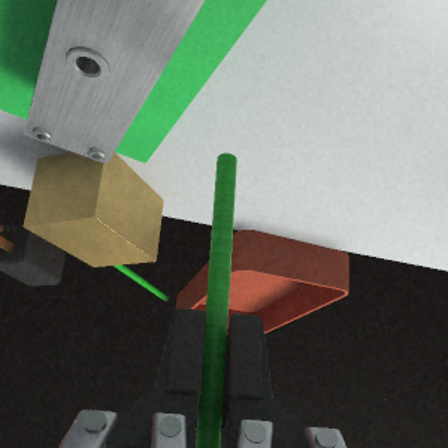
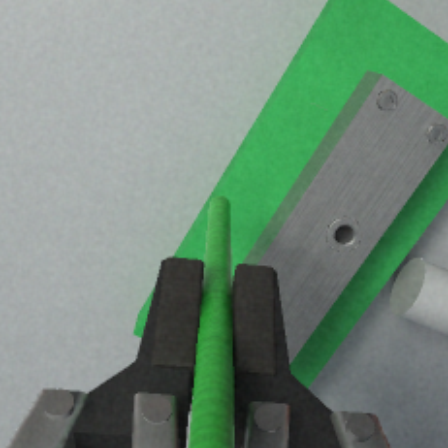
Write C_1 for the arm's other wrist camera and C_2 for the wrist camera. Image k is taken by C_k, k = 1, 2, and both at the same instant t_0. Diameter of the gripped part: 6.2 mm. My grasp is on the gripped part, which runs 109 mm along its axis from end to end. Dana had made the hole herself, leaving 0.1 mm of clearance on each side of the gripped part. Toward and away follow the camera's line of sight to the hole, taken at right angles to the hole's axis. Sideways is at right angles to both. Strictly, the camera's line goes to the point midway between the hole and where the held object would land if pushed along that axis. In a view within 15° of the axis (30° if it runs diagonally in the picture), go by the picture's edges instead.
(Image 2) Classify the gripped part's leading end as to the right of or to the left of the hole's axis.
left

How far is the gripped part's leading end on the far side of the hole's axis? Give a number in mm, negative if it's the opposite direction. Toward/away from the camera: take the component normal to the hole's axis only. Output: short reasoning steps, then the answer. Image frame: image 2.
Image 2: leading end at (219, 205), hole at (344, 235)
Image 1: leading end at (227, 159), hole at (87, 67)
Let g be the gap along the axis, d the offset away from image 2's camera, and s the offset to the right in image 2
s ≈ -32.9 mm
In image 2 it looks -26.4 mm out along the axis: 0.37 g + 0.91 d + 0.2 s = -26.4
In image 1 it looks 11.1 mm out along the axis: 0.77 g - 0.45 d + 0.46 s = 11.1
Solving: g = 17.2 mm, d = -28.8 mm
Answer: -28.8
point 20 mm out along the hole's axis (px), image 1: (75, 126)
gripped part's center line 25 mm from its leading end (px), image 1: (222, 232)
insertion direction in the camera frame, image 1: [0.07, -0.96, 0.27]
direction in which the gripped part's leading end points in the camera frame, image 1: [0.05, -0.95, 0.31]
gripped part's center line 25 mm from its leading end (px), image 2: (218, 236)
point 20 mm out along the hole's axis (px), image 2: (358, 256)
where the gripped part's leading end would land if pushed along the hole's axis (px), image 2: (219, 191)
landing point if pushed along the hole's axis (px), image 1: (231, 111)
